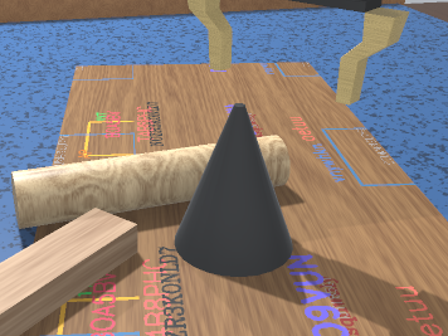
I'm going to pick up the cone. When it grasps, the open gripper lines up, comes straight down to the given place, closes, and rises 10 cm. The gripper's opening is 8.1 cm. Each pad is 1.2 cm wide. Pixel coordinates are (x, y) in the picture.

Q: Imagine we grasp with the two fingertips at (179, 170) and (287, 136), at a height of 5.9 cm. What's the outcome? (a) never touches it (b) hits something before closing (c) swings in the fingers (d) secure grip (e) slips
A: d
